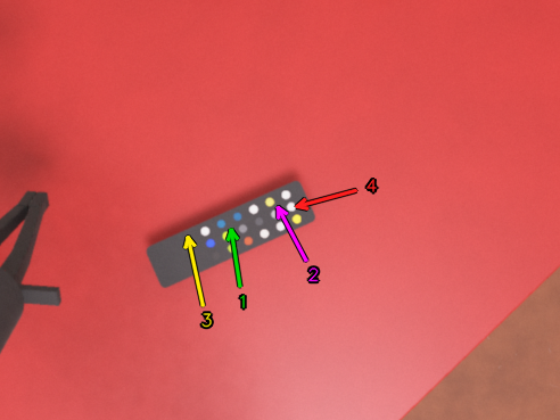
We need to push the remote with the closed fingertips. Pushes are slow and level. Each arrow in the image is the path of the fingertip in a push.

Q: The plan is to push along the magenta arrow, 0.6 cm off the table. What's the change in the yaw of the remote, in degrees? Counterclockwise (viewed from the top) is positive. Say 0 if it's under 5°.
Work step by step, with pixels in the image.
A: The push goes from (306, 260) to (278, 207).
In the image, it goes mostly up.
The center of mass is at (231, 233).
The push's line passes right of the center of mass.
Pushing up, right of the center of mass, turns it counterclockwise.
Answer: 20
